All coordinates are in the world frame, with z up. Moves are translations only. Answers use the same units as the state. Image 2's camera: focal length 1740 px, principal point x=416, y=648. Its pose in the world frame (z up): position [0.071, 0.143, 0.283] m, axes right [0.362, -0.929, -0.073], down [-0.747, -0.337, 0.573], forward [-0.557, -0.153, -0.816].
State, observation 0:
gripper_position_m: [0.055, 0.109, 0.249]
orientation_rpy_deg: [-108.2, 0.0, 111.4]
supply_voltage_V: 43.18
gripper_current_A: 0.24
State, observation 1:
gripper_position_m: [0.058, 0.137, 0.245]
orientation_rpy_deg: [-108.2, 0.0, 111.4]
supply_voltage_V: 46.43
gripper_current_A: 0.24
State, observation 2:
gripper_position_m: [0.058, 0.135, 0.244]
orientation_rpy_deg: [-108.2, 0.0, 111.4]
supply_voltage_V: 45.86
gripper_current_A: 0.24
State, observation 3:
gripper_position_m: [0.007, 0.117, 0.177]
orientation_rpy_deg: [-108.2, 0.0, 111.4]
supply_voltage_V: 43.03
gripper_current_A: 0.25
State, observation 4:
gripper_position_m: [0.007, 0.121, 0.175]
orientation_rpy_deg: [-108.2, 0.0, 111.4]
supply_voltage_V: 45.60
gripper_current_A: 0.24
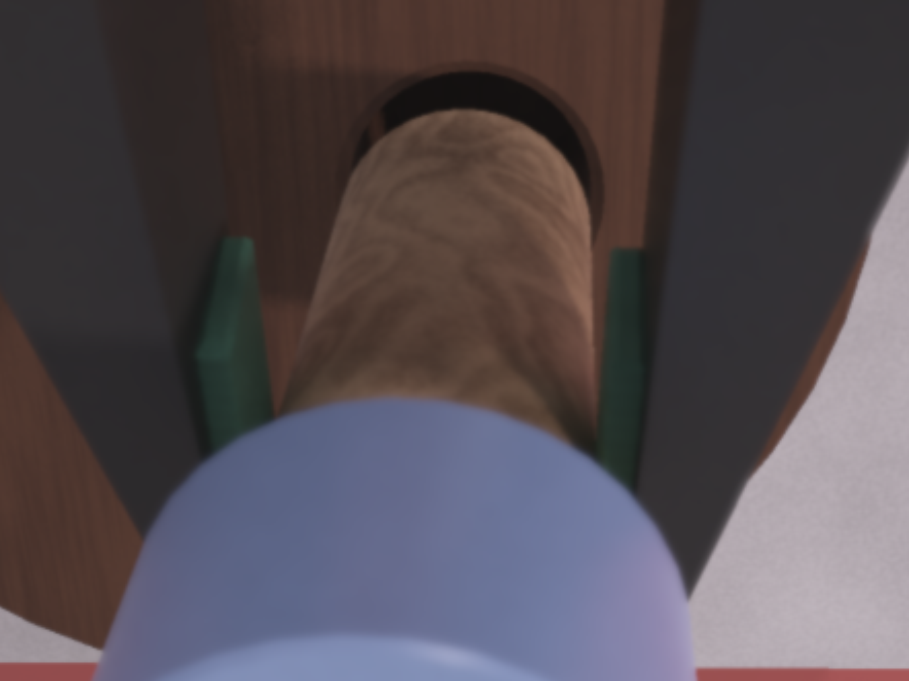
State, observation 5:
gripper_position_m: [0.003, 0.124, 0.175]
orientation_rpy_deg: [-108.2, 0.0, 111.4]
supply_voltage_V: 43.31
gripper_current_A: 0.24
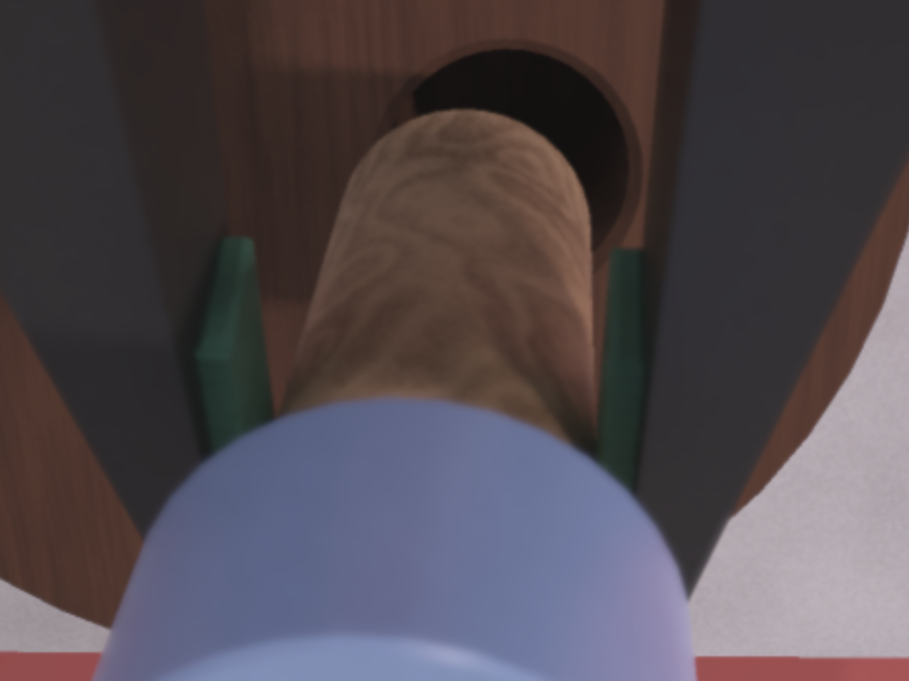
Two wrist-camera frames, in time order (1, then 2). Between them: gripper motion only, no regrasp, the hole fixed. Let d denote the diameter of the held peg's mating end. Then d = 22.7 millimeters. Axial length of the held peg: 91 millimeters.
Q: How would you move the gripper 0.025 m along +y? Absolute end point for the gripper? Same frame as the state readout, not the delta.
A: [0.003, 0.149, 0.175]
